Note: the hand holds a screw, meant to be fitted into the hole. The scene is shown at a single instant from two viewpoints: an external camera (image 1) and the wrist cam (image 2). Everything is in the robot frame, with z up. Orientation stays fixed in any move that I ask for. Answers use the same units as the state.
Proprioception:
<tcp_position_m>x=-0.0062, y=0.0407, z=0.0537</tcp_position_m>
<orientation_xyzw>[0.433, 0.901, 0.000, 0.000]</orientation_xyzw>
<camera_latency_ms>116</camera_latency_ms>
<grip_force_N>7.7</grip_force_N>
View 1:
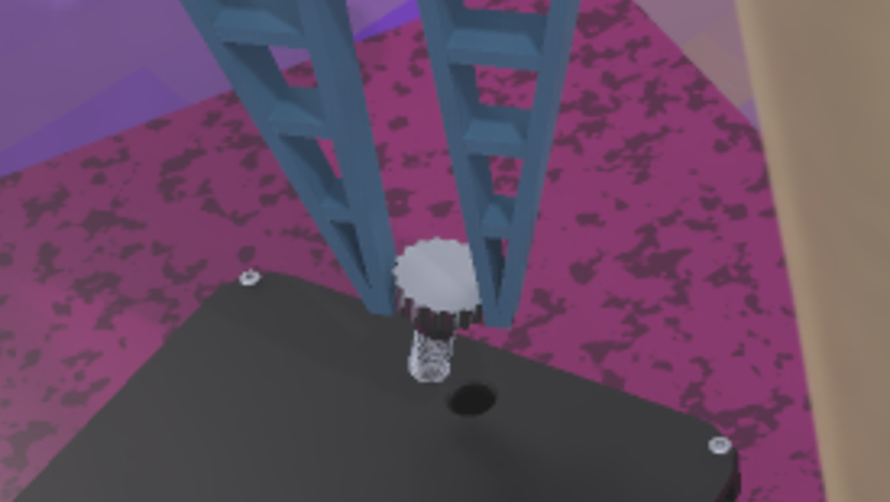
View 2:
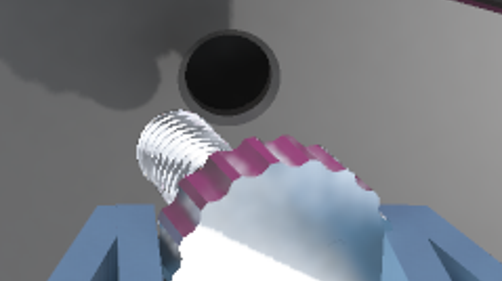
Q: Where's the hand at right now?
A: x=-0.0062, y=0.0407, z=0.0537
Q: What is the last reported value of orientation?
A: [0.433, 0.901, 0.000, 0.000]
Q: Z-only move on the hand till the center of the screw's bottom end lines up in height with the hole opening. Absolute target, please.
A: x=-0.0062, y=0.0407, z=0.0434
